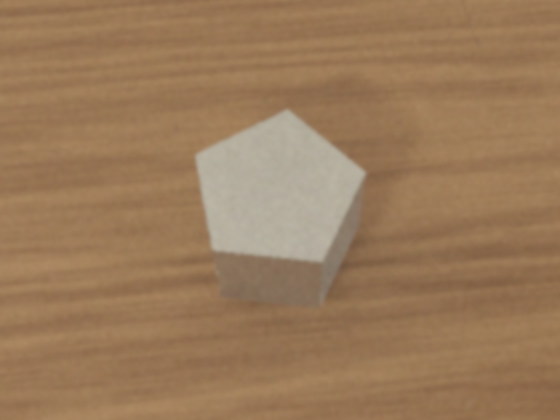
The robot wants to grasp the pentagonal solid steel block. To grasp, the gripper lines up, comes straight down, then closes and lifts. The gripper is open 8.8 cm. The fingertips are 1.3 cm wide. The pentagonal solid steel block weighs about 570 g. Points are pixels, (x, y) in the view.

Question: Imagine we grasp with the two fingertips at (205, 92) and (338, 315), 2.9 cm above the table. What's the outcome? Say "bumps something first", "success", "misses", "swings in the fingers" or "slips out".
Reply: success
